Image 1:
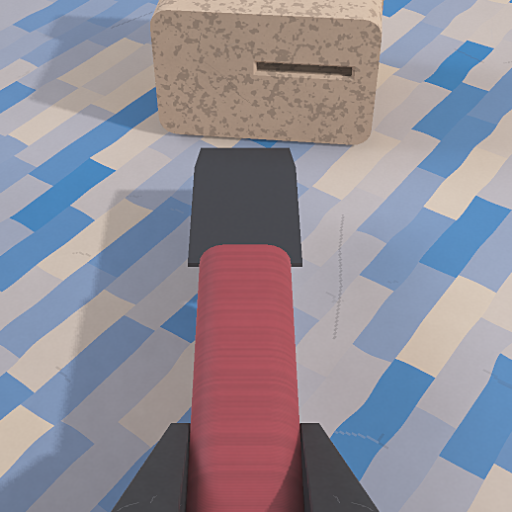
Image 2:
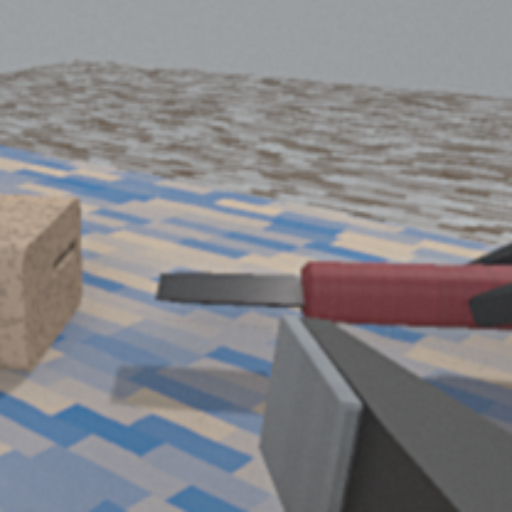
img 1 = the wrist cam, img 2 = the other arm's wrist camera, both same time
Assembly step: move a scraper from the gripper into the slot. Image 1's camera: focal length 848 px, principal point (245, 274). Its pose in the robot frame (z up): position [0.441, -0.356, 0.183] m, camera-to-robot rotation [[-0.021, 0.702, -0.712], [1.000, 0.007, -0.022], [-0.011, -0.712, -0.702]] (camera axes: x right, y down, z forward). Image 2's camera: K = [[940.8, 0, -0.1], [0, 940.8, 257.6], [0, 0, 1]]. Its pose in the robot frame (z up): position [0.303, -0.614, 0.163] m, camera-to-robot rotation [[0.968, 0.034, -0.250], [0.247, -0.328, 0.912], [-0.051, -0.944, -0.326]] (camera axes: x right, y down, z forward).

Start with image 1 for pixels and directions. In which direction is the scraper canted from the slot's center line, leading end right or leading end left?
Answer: left
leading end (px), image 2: (157, 286)
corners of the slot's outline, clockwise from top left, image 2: (75, 240), (76, 248), (53, 274), (53, 266)
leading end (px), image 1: (245, 148)
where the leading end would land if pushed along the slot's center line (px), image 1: (259, 78)
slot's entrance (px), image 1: (303, 70)
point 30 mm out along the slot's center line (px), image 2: (162, 263)
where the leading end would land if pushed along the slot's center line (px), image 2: (54, 278)
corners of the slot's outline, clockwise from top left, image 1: (256, 63), (352, 68), (351, 77), (256, 72)
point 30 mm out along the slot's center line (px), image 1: (294, 139)
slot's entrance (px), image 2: (65, 257)
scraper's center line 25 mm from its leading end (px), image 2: (248, 289)
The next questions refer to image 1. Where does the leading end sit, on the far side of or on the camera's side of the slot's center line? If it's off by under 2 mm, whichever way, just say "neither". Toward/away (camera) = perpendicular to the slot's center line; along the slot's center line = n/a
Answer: far side
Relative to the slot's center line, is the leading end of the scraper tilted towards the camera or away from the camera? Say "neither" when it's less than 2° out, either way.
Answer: neither
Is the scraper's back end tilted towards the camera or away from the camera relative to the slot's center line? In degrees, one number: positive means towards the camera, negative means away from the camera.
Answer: +0.9
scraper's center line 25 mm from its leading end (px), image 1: (245, 218)
